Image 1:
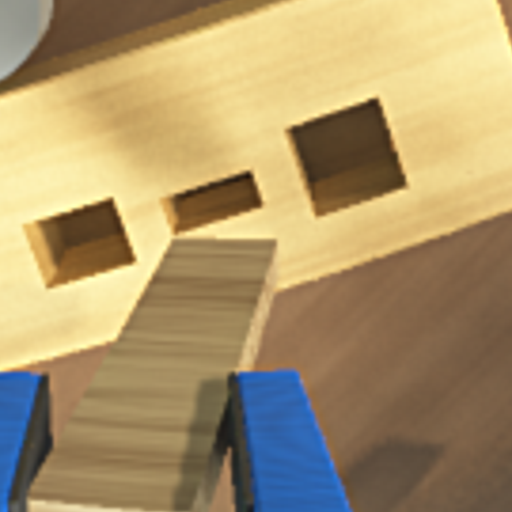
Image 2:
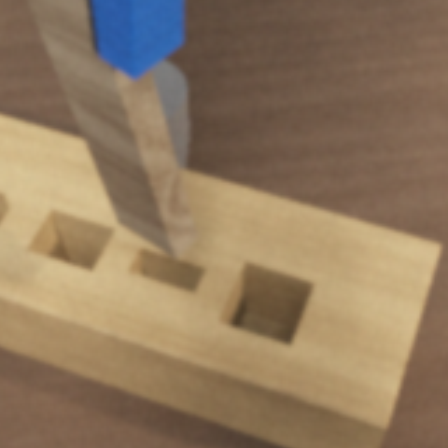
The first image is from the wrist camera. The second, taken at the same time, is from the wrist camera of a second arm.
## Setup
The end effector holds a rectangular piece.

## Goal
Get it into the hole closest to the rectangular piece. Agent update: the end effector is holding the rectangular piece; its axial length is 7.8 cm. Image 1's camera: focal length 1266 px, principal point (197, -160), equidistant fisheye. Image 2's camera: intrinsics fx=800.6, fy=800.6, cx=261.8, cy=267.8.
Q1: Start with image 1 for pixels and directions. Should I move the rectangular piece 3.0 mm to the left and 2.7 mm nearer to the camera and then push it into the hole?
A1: Not yet. Tilt the rectangular piece's rear end 6.6 deg to the right and 2.8 deg nearer to the camera, pivoting on its tip. Roll it 18.5 deg anticlockwise, as seen from its rear end. Then make that move, and push it straight in.
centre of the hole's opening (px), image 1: (211, 203)
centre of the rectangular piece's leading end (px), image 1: (225, 258)
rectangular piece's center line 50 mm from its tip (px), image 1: (162, 407)
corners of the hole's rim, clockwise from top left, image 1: (159, 199), (251, 169), (264, 206), (172, 236)
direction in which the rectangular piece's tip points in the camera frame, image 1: [0.16, -0.03, 0.99]
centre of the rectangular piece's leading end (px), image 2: (157, 230)
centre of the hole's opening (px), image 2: (167, 270)
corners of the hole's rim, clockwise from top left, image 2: (140, 247), (207, 268), (194, 293), (127, 271)
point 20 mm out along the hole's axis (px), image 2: (158, 215)
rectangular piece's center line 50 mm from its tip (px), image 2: (83, 16)
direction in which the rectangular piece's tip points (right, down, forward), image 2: [0.11, 0.58, 0.81]
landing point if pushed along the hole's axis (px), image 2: (167, 285)
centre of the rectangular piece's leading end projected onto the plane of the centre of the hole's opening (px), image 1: (228, 220)
